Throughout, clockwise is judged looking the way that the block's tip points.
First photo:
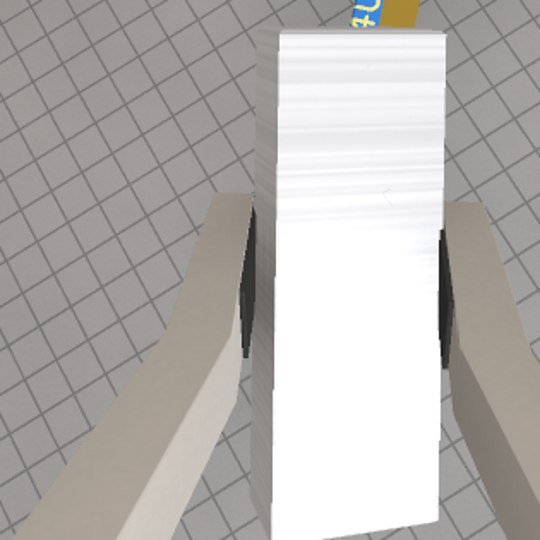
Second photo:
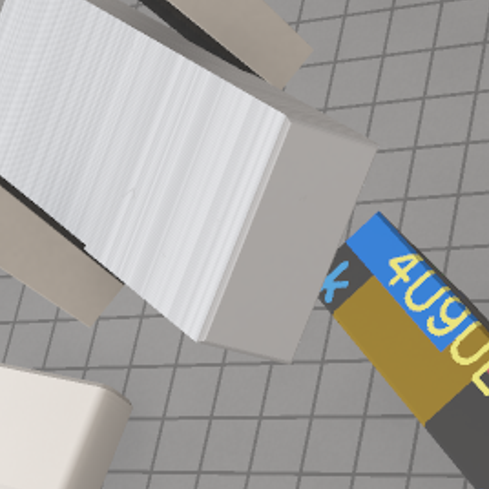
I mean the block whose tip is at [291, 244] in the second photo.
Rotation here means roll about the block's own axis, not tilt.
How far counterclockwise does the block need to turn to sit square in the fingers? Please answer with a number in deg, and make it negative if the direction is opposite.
20.9
